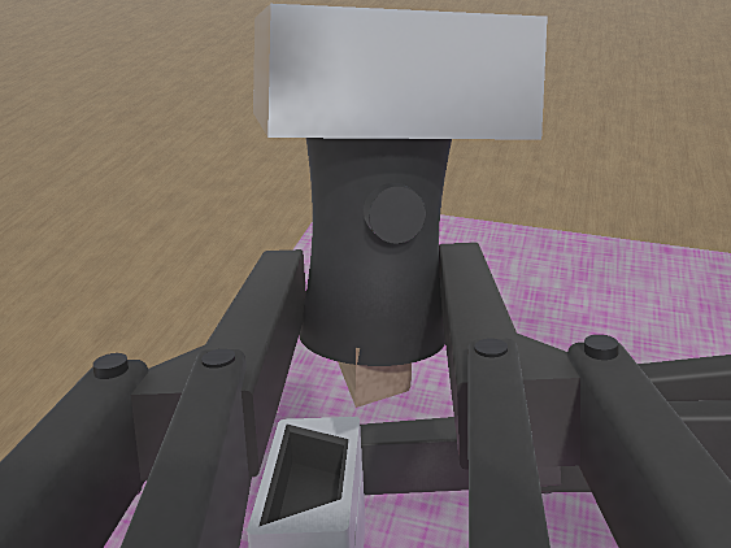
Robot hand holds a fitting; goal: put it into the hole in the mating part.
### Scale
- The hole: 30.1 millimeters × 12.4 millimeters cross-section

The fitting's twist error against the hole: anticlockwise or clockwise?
The twist error is anticlockwise.

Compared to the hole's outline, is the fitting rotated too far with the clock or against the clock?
against

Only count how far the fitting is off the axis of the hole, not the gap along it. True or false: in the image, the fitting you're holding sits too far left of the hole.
False

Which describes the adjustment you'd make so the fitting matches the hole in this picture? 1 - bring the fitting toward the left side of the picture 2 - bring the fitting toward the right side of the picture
1

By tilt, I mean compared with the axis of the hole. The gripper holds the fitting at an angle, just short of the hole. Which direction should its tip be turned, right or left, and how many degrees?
Right, 5 degrees

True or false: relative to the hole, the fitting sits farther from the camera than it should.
True

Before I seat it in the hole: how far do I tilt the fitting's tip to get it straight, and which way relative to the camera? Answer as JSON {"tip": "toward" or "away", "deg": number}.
{"tip": "away", "deg": 4}

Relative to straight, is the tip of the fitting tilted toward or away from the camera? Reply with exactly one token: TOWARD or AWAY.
TOWARD

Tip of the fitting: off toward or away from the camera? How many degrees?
Toward, 4°
